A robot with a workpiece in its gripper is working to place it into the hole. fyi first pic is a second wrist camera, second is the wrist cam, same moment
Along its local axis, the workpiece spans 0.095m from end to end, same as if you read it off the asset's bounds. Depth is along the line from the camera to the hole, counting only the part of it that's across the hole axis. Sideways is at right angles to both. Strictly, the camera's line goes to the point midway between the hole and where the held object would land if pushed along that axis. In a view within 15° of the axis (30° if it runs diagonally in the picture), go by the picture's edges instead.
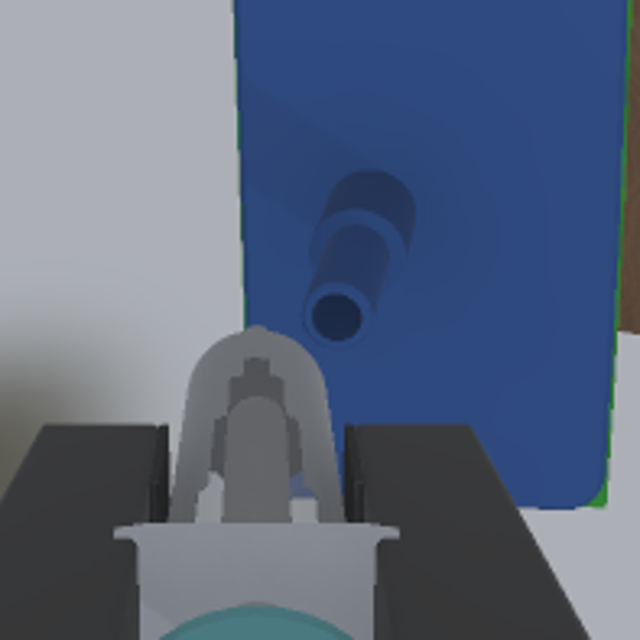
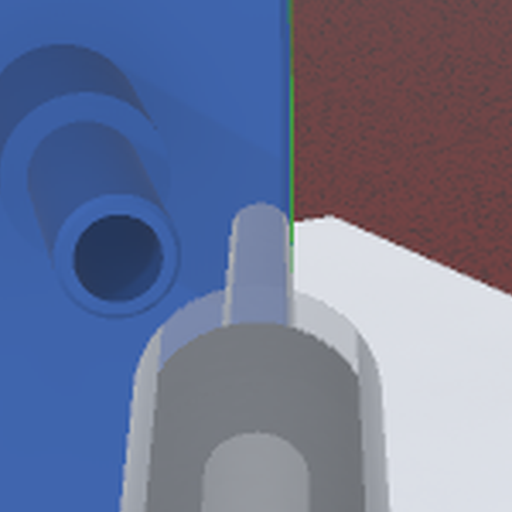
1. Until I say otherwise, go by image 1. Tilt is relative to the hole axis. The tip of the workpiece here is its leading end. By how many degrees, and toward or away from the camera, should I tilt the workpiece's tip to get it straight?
11 degrees, toward the camera.
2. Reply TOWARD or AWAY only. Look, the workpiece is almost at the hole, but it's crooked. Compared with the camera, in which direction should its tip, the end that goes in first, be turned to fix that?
TOWARD
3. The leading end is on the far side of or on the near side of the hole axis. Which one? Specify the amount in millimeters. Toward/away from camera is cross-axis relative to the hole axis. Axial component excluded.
5.0 mm to the far side
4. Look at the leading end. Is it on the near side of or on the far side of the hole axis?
far side
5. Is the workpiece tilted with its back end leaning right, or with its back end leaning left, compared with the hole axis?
right
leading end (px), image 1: (256, 341)
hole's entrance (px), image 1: (336, 317)
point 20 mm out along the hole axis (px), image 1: (312, 389)
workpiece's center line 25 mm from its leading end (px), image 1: (256, 403)
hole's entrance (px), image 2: (118, 258)
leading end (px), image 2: (260, 230)
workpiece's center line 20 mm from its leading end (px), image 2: (258, 374)
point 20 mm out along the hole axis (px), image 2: (158, 353)
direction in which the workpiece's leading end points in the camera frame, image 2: [0.01, -0.52, 0.86]
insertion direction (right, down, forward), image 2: [-0.15, -0.38, 0.91]
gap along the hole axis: 2.8 mm
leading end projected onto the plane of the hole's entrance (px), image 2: (253, 219)
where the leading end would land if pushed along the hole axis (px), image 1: (260, 332)
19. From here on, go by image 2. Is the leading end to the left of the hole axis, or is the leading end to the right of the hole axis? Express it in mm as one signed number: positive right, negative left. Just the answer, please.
+8.8
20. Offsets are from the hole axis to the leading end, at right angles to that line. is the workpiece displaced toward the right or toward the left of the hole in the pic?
toward the right
